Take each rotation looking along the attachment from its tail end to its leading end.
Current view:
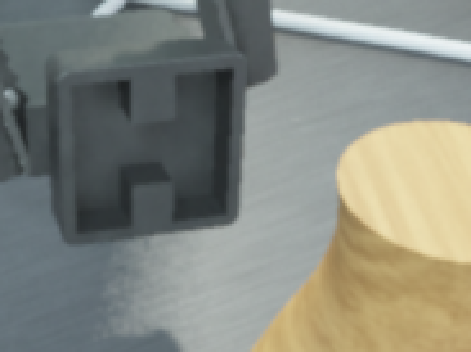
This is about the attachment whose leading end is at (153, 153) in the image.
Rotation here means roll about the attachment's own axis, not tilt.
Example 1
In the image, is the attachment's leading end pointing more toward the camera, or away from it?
Toward
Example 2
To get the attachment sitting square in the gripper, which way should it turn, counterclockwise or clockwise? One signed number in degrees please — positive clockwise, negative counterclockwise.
16
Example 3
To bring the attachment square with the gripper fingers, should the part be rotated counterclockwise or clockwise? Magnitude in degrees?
Clockwise, 16°
